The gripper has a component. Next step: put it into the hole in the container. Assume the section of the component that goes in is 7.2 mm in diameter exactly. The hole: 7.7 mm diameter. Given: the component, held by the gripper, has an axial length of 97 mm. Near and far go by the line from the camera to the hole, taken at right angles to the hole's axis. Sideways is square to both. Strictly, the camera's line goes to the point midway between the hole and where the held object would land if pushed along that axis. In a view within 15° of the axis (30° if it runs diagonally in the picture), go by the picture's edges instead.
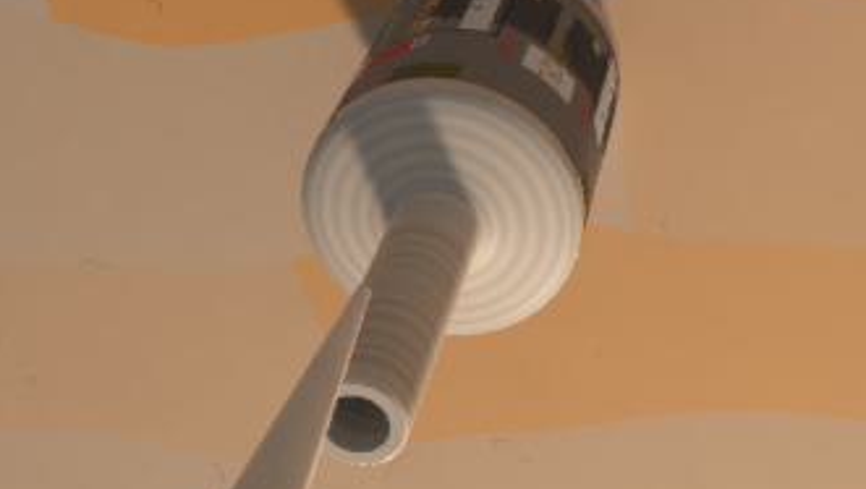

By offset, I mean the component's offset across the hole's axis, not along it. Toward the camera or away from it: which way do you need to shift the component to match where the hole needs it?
Away
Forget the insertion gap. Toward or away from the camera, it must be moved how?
Away from the camera
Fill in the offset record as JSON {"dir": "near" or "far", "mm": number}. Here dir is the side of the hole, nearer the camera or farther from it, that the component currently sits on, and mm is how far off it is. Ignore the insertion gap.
{"dir": "near", "mm": 21}
